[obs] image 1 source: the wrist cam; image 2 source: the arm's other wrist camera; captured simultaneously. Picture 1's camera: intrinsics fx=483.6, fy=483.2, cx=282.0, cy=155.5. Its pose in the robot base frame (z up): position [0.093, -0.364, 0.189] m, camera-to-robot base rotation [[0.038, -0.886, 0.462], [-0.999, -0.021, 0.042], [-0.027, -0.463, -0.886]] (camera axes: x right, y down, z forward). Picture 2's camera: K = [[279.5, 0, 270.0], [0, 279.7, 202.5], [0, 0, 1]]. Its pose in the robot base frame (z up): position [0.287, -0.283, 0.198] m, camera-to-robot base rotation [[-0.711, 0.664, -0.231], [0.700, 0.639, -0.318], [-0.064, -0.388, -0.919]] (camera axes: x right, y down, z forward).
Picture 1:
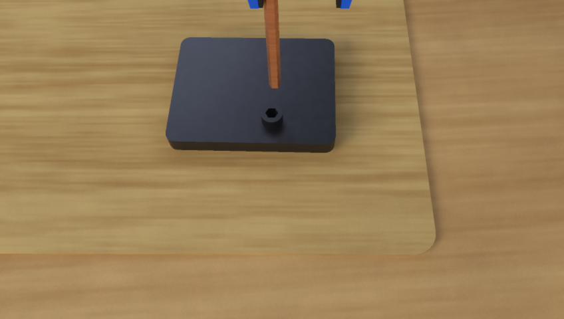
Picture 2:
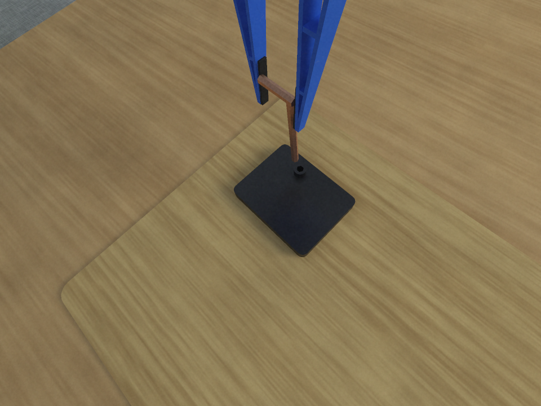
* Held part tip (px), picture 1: (275, 84)
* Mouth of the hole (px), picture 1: (271, 112)
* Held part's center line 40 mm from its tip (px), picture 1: (270, 6)
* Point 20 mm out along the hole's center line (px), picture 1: (269, 85)
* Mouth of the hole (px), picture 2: (300, 168)
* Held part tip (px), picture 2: (295, 159)
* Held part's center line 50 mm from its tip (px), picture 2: (291, 114)
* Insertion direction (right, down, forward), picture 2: [0.06, 0.39, 0.92]
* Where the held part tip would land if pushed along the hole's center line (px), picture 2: (294, 170)
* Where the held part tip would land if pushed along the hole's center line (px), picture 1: (276, 105)
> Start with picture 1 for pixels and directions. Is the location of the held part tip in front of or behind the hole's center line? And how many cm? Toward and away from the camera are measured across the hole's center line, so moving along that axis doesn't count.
Behind, 0.34 cm
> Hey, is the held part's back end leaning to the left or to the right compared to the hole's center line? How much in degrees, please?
Right, 0.6°
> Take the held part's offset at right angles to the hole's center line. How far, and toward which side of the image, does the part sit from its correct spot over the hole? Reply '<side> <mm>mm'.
right 2.3mm
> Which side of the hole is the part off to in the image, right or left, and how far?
Right, 2.3 mm
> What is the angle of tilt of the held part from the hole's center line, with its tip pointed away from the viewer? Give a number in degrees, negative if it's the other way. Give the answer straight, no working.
-4.3
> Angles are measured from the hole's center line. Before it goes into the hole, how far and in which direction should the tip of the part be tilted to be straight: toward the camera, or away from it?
4.3° away from the camera
